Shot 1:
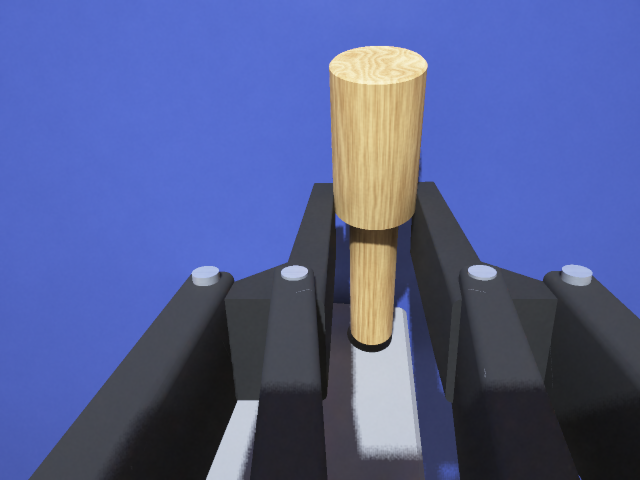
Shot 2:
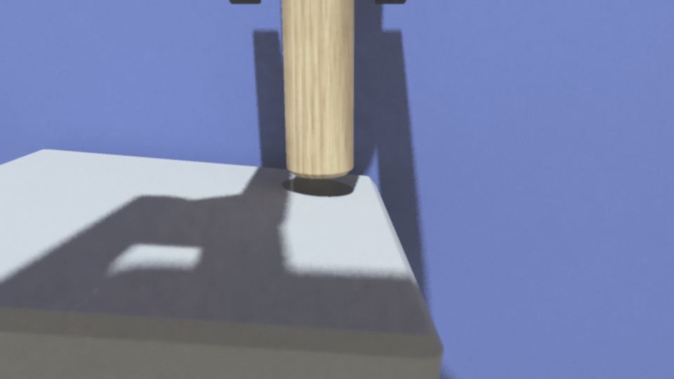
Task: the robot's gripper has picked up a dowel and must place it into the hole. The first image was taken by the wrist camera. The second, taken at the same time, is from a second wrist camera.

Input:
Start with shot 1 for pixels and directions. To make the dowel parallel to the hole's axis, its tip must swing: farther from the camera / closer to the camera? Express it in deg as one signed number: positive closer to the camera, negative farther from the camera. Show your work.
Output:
Tip at (371, 331)
50 mm back along its center line: (374, 200)
If it were straight, that would be at (393, 200)
The difference has a component of 2.4 px closer to the camera
At about 2.18 px/mm, that's 2.4 / 2.18 = 1.1 mm
Its rear end leans asin(1.1 / 50) = 1° that way, so its tip points farther from the camera
Answer: 1
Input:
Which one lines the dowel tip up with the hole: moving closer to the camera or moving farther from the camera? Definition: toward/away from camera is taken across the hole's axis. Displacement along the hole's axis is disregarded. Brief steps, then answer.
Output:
Shot 1: tip at (371, 331), hole at (369, 334)
Shot 2: tip at (320, 171), hole at (317, 186)
Let g be the gap along the axis, d the offset away from shot 1's camera, and s the offset to the right in shot 1
s ≈ 0.4 mm
In shot 1 it looks 1.2 mm out along the axis: 0.67 g + 0.74 d = 1.2
In shot 2 it looks 2.9 mm out along the axis: 0.97 g + 0.25 d - 0.03 s = 2.9
Solving: g = 3.4 mm, d = -1.4 mm
Answer: Farther
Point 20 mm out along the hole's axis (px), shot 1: (376, 289)
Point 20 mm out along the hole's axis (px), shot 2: (326, 85)
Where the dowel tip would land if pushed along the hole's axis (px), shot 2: (318, 188)
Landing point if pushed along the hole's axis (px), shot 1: (370, 338)
